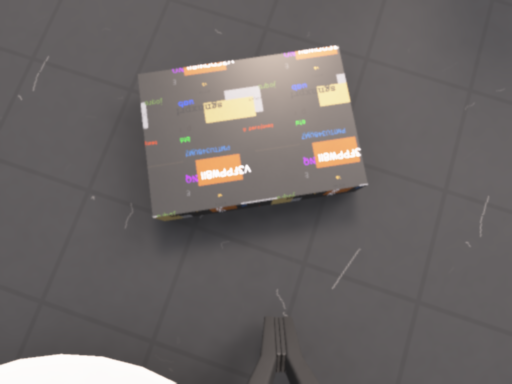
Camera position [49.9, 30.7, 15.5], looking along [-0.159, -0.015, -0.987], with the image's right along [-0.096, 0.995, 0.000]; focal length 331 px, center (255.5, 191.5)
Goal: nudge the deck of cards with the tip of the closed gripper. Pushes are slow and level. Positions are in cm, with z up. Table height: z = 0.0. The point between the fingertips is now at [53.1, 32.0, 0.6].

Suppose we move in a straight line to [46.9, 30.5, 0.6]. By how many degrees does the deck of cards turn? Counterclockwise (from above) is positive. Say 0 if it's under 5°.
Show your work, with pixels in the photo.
The push goes from [278, 325] to [257, 178].
In the photo, it goes mostly up.
The center of mass is at [250, 134].
The push's line passes through the center of mass.
Pushing up, through the center of mass, slides it with almost no turn.
Answer: 0

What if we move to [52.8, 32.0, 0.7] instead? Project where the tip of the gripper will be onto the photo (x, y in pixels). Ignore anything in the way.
[278, 318]
